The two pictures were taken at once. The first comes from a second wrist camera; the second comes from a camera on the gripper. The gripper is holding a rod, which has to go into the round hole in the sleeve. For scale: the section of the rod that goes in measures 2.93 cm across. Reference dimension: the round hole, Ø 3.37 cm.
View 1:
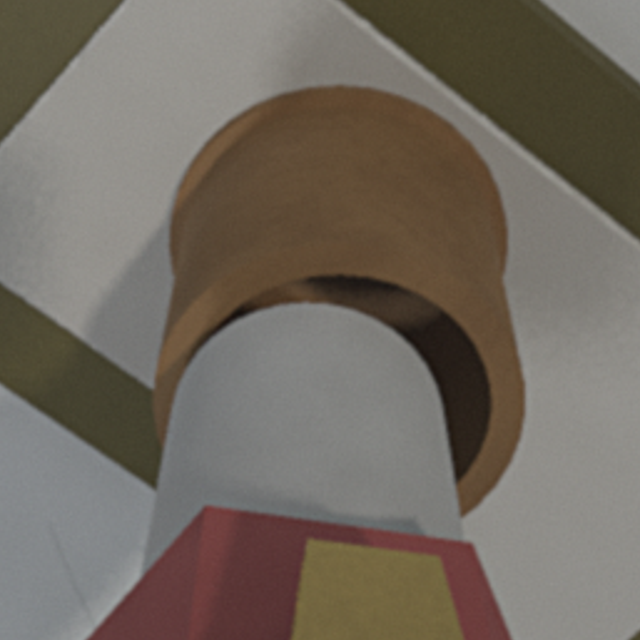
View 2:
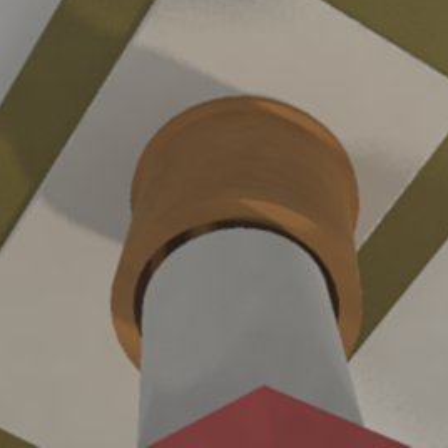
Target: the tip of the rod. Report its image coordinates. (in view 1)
(307, 429)
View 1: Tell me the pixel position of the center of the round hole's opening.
(339, 407)
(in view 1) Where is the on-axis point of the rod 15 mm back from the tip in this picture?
(306, 512)
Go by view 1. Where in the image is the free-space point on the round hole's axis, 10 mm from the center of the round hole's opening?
(339, 467)
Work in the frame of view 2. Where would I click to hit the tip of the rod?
(236, 309)
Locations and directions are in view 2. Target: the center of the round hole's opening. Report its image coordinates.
(236, 310)
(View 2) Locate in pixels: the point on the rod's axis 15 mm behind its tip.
(243, 372)
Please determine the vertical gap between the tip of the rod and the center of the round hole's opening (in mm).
4.8
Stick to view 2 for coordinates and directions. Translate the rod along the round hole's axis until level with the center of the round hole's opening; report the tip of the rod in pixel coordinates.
(237, 291)
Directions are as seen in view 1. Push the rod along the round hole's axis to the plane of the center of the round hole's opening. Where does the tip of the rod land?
(308, 401)
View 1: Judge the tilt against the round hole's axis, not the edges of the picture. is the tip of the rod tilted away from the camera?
yes
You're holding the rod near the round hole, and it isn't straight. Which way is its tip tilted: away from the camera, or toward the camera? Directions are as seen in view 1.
away
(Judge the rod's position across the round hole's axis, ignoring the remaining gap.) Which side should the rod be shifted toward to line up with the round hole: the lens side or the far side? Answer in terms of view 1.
the far side
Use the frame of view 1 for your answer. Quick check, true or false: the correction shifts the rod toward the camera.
False
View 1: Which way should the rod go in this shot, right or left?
It should go right.
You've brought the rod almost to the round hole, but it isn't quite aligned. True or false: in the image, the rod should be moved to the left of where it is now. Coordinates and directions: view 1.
False
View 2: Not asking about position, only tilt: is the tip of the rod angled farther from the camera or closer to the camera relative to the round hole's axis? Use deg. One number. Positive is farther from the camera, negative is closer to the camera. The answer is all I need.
1
